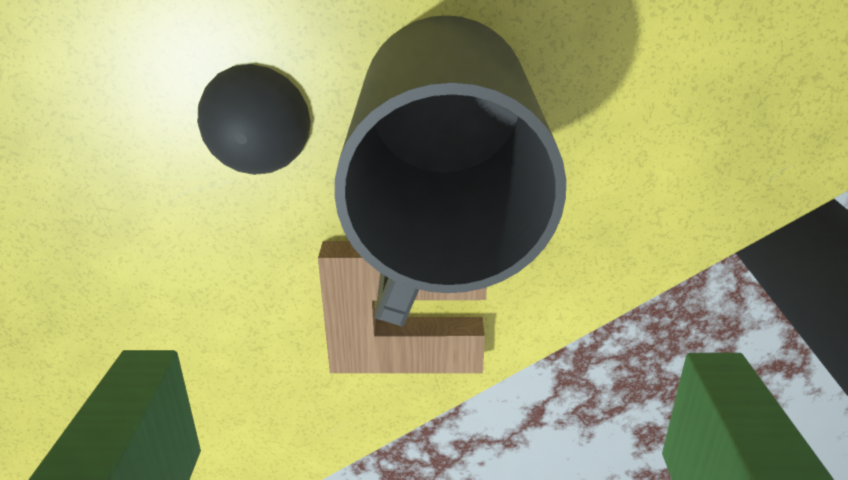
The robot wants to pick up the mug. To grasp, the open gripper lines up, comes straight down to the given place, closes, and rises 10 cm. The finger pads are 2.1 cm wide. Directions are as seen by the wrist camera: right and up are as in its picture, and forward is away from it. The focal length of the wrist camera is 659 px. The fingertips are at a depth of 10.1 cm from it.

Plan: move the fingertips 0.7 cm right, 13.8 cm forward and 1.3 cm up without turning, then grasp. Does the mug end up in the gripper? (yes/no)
no
